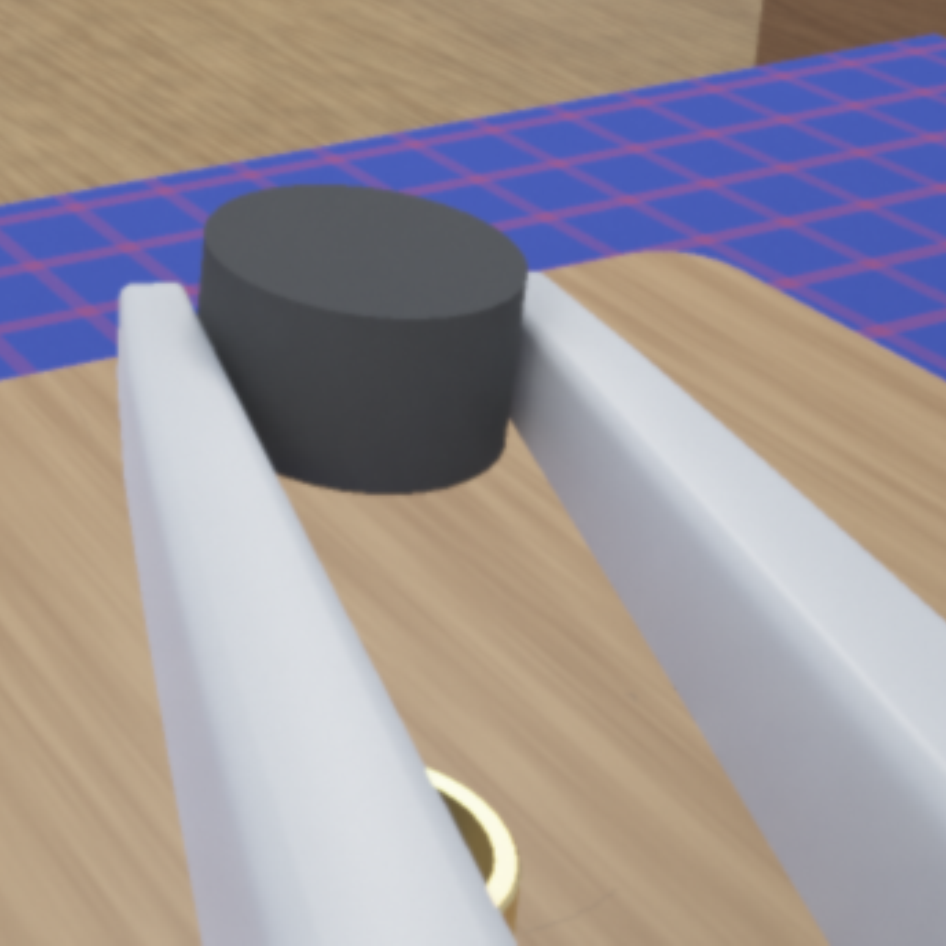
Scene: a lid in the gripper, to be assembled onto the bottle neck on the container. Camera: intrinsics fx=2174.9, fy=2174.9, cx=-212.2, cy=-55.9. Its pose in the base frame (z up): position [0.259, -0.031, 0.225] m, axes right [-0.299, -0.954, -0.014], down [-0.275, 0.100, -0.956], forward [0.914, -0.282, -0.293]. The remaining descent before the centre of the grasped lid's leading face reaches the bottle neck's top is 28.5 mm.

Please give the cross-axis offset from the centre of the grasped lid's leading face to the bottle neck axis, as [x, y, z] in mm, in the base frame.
[-16.0, 4.5, 0.0]
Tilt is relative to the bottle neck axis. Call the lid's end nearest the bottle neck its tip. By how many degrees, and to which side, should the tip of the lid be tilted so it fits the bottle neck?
2° to the right
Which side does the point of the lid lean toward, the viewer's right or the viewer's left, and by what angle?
The viewer's left, 2°
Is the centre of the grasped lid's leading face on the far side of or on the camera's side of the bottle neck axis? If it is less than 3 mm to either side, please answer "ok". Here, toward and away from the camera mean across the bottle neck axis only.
far side
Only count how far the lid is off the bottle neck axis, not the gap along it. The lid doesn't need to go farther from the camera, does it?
No, it doesn't.
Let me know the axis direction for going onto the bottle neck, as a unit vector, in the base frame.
[0.00, 0.00, -1.00]
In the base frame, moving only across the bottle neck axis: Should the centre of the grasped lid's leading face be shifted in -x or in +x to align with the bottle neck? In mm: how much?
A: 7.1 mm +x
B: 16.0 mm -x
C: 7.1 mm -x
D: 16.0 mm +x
B
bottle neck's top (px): (380, 838)
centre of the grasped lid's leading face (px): (345, 415)
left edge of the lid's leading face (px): (191, 391)
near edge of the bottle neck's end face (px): (375, 928)
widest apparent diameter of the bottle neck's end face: 271 px
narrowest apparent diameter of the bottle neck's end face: 168 px
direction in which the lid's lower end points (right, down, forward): [-0.02, 0.96, 0.29]
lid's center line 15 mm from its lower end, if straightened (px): (356, 250)
